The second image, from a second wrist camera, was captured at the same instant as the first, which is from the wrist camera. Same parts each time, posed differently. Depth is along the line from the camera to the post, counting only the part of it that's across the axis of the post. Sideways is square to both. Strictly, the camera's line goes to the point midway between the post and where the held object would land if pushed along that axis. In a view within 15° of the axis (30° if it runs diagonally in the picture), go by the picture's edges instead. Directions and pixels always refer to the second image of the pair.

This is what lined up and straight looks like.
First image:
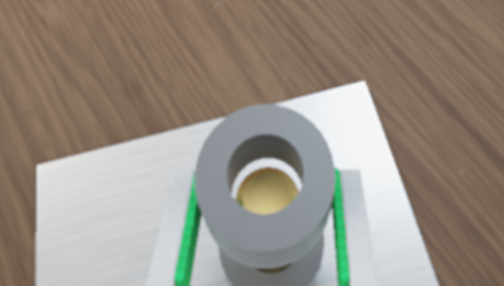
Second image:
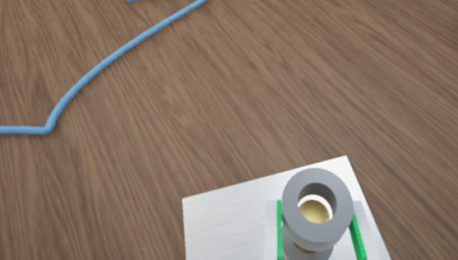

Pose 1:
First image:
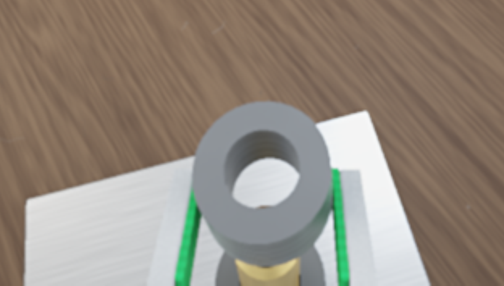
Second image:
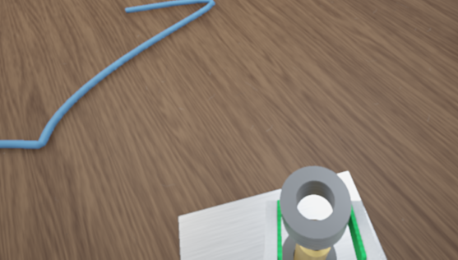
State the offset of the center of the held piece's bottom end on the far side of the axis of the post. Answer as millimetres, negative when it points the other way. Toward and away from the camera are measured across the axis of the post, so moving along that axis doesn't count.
9.2

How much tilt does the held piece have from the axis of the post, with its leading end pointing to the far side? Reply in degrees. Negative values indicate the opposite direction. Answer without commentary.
0

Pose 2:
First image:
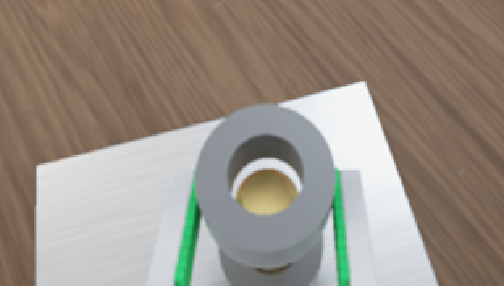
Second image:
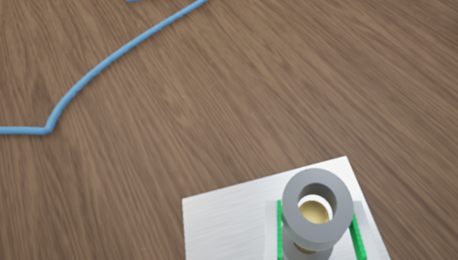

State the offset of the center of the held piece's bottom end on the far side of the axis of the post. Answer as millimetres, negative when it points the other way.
0.2

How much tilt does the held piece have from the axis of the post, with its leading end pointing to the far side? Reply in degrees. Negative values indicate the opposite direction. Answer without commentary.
0
